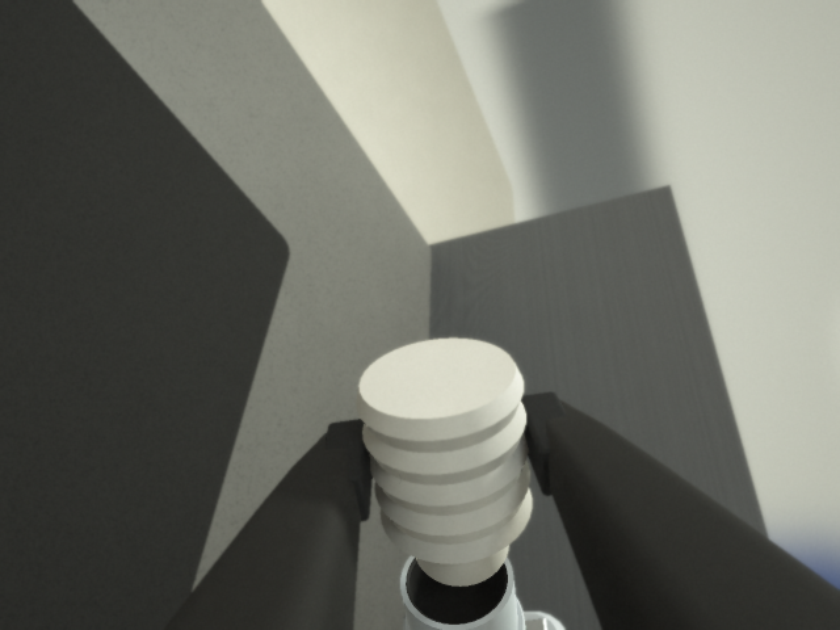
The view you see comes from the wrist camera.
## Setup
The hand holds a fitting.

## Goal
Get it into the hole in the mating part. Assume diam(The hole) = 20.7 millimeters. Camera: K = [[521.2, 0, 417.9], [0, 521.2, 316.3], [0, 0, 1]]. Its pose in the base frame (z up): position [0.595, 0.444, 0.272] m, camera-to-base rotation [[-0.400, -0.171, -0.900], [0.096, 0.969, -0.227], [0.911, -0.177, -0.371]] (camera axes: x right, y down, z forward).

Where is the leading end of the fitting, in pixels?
[461, 547]
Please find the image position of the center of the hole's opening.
[456, 576]
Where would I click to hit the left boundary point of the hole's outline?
[408, 583]
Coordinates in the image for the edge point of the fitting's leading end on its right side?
[505, 540]
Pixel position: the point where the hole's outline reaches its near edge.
[462, 621]
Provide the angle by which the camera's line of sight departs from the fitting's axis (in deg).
43 degrees
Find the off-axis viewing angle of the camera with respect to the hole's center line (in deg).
40 degrees
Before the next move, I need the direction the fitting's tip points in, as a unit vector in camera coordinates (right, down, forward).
[0.14, 0.91, 0.39]
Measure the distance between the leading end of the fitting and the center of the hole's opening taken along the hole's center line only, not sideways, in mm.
8.2 mm
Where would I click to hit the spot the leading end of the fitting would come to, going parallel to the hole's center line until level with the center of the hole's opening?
[465, 575]
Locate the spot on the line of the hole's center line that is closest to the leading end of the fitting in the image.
[451, 548]
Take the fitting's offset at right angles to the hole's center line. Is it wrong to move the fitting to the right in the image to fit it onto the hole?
Yes
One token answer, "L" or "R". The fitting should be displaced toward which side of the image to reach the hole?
L
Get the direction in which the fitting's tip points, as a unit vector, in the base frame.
[-0.56, 0.81, -0.18]
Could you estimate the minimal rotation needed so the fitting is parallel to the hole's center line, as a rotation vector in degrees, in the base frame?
[0, 0, 0]
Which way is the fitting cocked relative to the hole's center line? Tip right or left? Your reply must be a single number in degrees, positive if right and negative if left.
0
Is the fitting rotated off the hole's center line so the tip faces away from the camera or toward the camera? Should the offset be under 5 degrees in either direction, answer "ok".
ok
